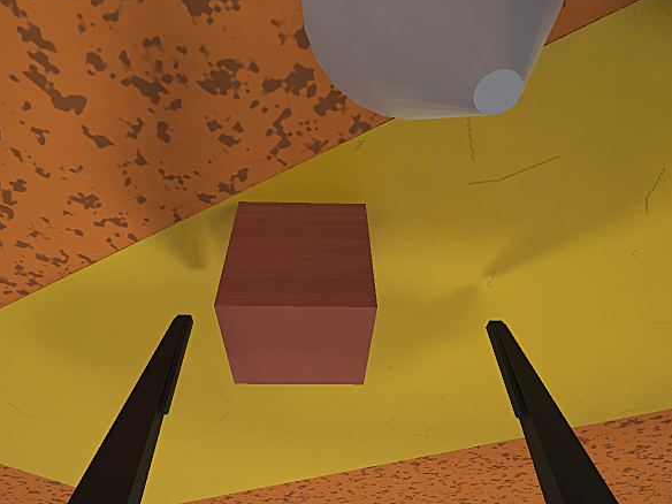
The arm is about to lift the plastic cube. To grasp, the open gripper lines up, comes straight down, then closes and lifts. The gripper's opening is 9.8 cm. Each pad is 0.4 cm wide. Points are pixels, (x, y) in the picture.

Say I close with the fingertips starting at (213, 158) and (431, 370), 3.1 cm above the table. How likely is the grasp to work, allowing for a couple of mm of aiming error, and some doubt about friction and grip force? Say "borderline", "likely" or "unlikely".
unlikely
